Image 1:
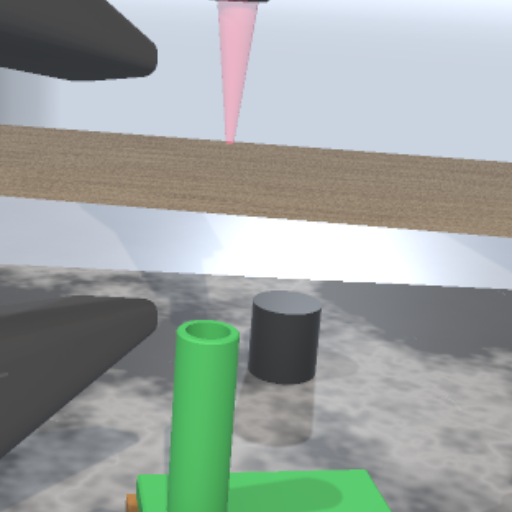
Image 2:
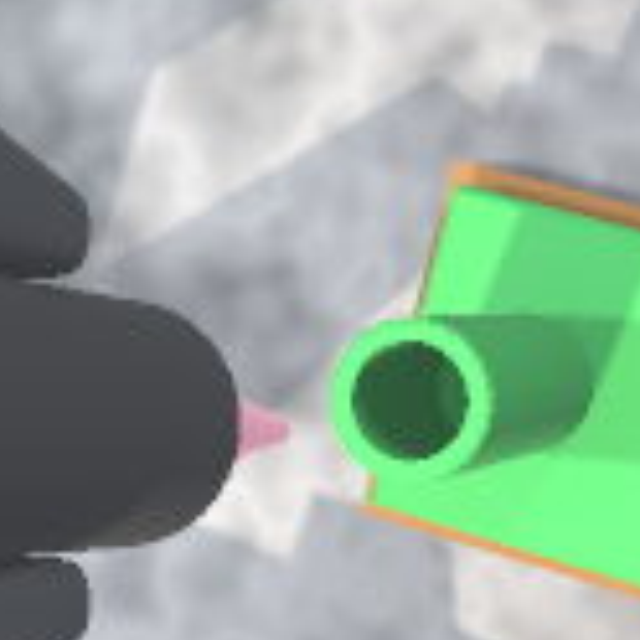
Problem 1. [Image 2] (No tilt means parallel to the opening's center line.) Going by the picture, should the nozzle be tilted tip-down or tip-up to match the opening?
tip-up

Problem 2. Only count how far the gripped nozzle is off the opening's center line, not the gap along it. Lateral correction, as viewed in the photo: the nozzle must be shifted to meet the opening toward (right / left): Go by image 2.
Left

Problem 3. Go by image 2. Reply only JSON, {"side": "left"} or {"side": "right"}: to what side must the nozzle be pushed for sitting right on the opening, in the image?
{"side": "left"}

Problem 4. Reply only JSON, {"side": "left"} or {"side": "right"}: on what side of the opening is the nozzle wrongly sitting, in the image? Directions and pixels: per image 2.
{"side": "right"}
